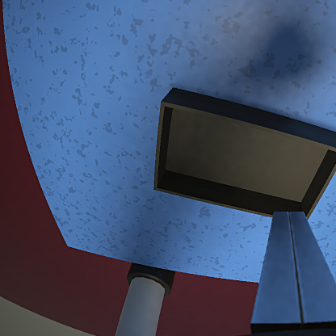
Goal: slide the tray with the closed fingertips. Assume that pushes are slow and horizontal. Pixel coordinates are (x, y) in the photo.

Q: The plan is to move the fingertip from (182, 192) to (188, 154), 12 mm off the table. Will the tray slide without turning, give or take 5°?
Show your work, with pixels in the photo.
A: In the photo, it goes mostly up.
The center of mass is at (244, 157).
The push's line passes left of the center of mass.
Pushing up, left of the center of mass, turns it clockwise.
Answer: No
